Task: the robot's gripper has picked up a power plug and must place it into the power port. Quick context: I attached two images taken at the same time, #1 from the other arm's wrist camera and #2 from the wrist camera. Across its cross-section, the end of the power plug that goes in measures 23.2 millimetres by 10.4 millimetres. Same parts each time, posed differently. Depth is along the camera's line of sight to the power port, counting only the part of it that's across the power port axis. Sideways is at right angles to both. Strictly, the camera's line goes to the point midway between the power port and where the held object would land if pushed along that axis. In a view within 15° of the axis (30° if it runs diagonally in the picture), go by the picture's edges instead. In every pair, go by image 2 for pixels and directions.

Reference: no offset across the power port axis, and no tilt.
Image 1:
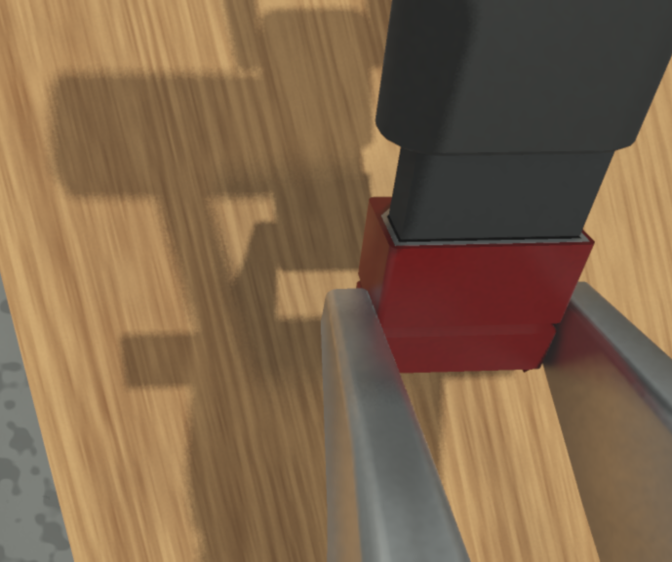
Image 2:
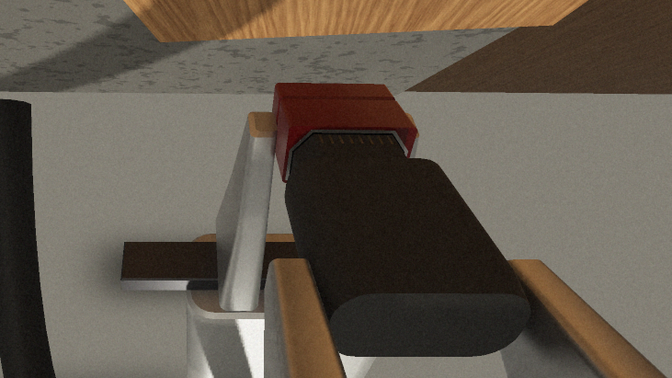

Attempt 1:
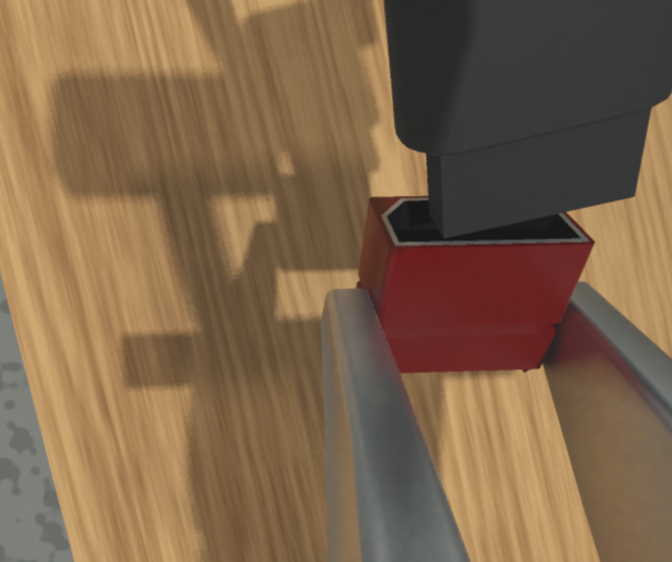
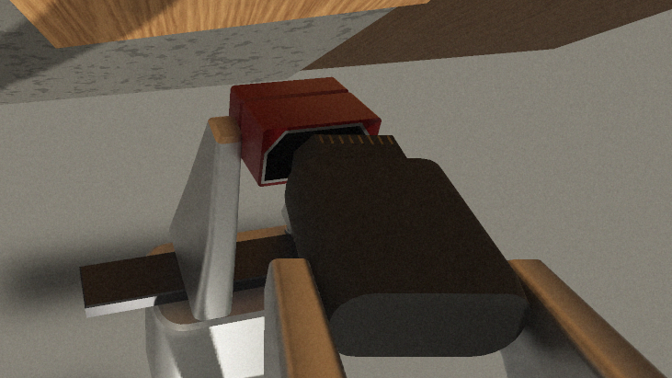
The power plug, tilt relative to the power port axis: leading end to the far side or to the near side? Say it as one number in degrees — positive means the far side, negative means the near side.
10
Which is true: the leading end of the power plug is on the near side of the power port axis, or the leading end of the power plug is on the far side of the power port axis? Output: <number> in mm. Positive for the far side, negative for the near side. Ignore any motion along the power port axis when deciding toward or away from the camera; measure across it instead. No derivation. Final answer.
4
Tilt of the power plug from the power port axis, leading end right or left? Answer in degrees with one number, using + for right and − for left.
10
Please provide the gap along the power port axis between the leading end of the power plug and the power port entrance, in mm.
3

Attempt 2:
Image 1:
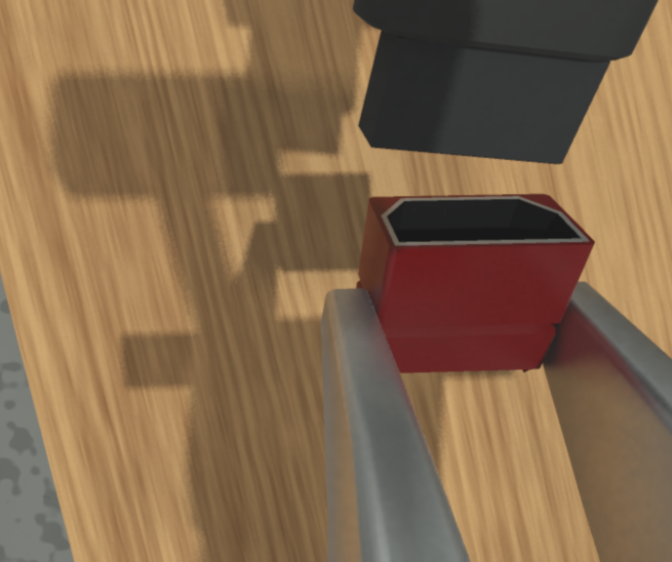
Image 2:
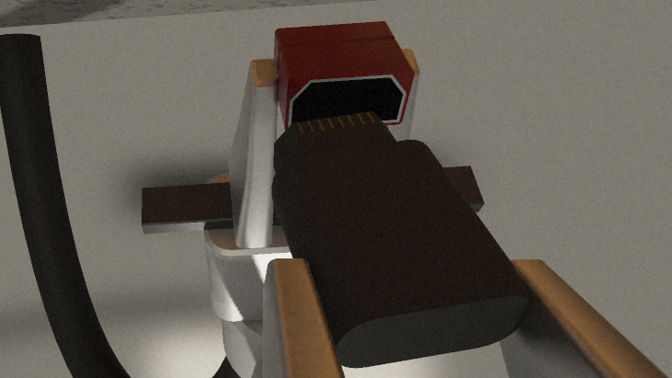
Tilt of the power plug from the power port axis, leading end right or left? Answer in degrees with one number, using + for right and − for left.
-6
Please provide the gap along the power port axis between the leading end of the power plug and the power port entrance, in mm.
12
